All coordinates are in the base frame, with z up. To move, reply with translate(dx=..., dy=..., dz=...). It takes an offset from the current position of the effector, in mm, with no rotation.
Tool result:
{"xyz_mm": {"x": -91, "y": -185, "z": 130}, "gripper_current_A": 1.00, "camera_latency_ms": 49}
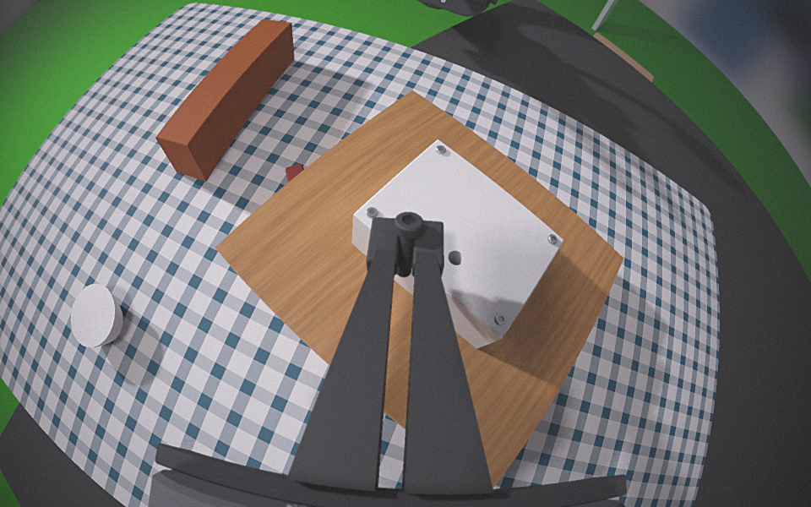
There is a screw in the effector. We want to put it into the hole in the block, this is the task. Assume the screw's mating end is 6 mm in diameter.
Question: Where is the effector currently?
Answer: {"x": -91, "y": -185, "z": 130}

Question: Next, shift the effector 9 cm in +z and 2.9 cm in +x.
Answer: translate(dx=29, dy=0, dz=90)
